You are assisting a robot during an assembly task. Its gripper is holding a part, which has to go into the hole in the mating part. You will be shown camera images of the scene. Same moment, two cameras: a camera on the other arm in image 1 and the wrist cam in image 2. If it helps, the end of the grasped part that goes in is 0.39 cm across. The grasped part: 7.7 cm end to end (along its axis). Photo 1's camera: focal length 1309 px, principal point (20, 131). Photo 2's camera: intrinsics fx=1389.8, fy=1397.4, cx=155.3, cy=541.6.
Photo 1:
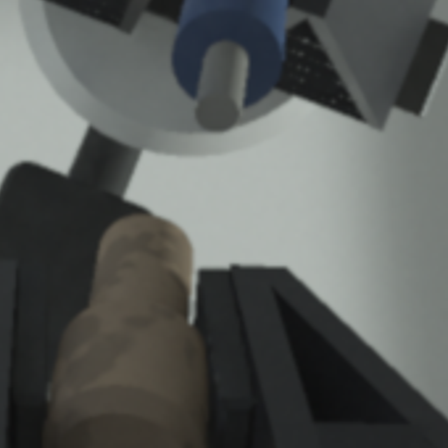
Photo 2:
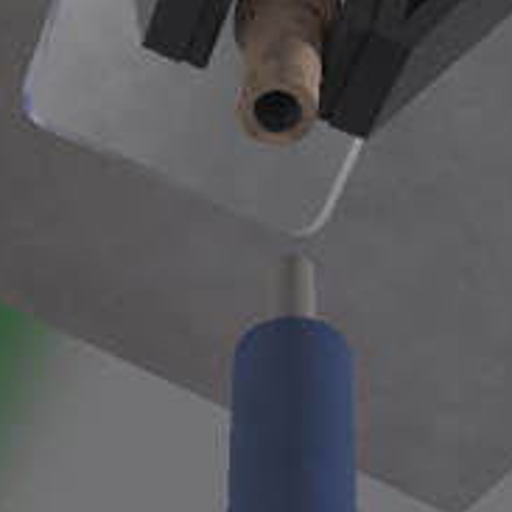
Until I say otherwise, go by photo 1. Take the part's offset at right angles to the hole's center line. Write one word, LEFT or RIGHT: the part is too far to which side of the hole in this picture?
RIGHT
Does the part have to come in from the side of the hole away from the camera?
No
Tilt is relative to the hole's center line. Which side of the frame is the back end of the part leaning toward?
Right
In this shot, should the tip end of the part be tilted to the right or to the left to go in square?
It should be tilted to the right.
